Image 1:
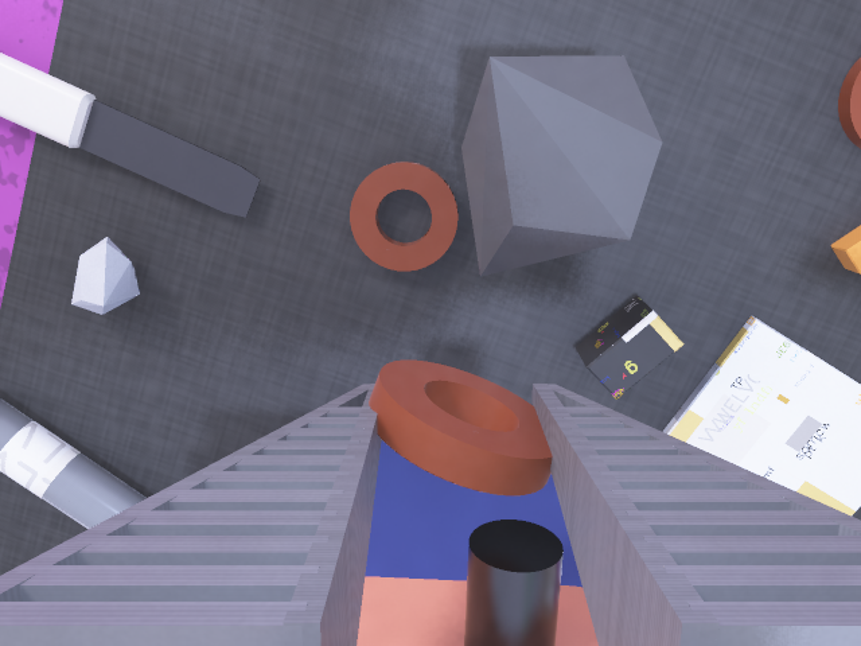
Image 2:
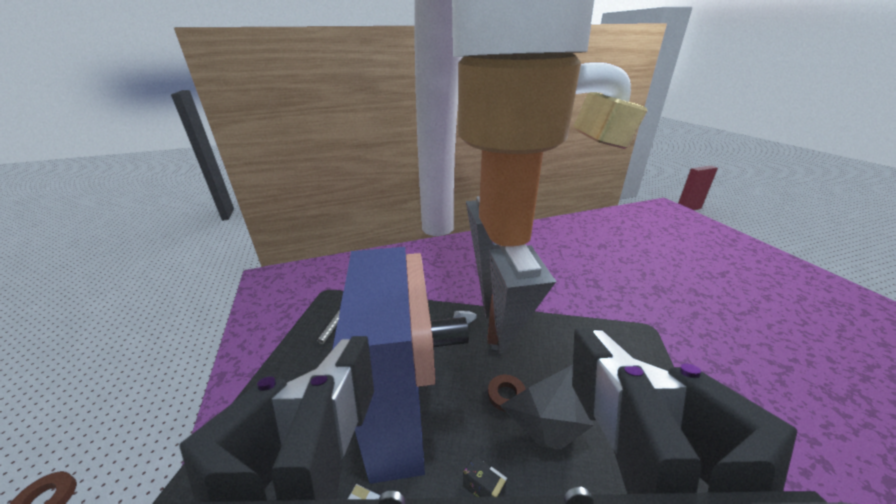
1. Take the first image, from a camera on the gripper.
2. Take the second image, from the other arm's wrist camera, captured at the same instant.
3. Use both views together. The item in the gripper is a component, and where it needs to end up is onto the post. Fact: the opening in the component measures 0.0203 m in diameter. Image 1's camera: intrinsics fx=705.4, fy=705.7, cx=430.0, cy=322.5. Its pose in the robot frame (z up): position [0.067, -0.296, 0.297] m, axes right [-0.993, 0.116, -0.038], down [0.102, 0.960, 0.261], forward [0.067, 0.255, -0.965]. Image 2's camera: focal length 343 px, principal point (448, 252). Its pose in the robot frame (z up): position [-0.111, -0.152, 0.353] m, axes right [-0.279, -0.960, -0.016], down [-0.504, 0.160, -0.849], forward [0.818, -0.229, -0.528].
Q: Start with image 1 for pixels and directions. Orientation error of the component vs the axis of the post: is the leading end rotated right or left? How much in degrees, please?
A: Left, 19°
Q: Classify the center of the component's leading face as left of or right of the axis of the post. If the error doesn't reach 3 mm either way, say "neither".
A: Left
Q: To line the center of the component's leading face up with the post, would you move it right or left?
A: Right
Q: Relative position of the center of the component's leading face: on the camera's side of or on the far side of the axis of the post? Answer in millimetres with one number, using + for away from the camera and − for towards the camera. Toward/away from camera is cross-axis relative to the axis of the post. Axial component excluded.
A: 2.5
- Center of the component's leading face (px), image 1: (457, 439)
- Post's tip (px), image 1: (515, 544)
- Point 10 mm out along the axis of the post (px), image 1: (518, 500)
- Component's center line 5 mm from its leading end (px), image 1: (466, 418)
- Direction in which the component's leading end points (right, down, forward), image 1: [-0.35, 0.90, 0.25]
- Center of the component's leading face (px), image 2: (489, 318)
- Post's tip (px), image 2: (466, 329)
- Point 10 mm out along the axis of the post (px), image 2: (479, 328)
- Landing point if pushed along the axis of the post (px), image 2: (463, 321)
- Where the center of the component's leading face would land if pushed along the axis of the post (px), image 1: (453, 532)
